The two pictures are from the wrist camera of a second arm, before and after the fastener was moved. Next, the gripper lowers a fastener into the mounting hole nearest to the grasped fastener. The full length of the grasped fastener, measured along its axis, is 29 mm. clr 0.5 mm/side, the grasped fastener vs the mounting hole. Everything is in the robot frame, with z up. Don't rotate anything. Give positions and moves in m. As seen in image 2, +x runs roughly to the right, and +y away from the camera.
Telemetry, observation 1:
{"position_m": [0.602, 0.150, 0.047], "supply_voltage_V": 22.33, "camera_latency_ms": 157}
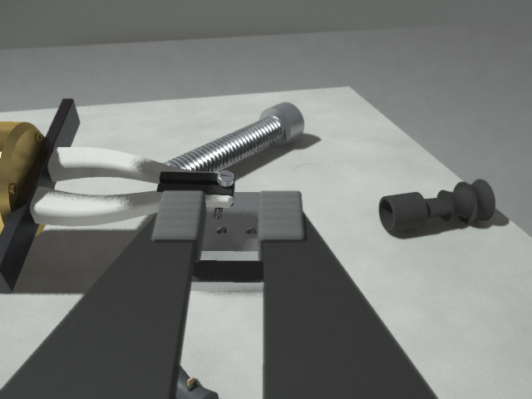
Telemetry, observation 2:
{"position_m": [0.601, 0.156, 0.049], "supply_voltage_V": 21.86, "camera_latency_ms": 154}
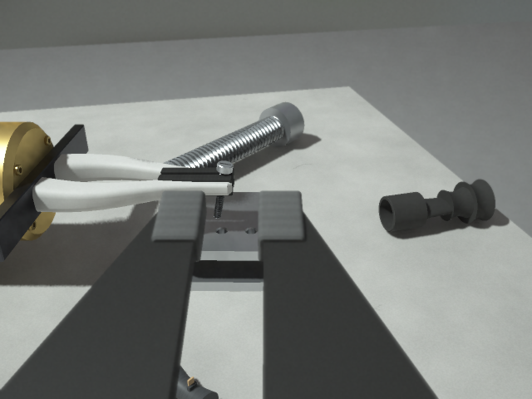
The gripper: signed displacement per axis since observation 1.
[-0.001, 0.006, 0.002]
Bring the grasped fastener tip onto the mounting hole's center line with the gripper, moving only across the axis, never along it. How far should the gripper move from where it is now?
[0.002, -0.004, 0.000]
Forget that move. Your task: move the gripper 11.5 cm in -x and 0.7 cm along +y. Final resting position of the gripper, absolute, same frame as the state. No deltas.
[0.486, 0.163, 0.049]
